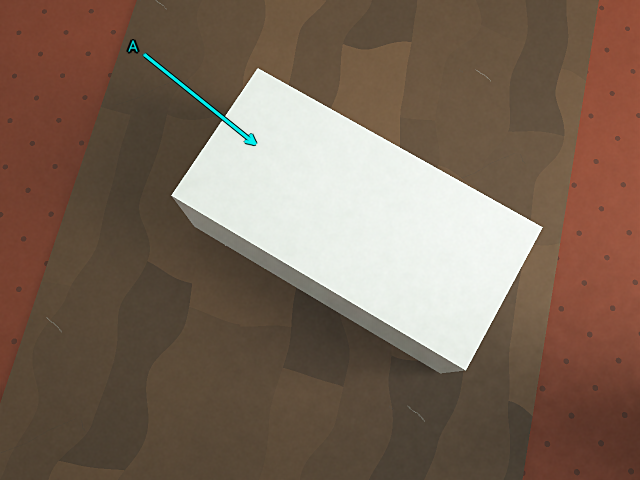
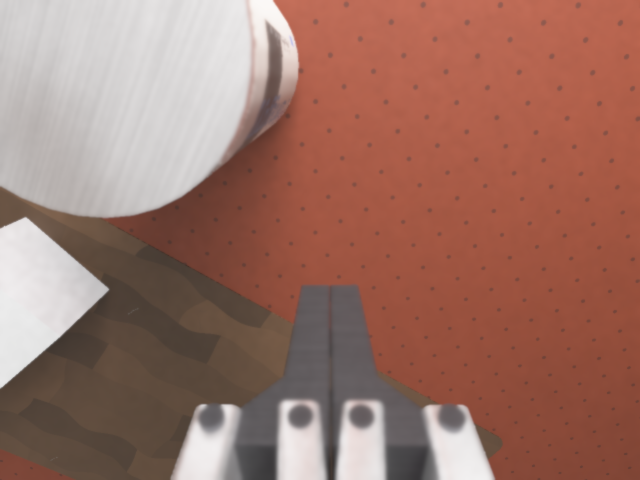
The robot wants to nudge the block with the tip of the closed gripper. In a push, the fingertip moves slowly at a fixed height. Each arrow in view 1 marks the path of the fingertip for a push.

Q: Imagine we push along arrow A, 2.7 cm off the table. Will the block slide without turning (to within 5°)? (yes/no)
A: yes
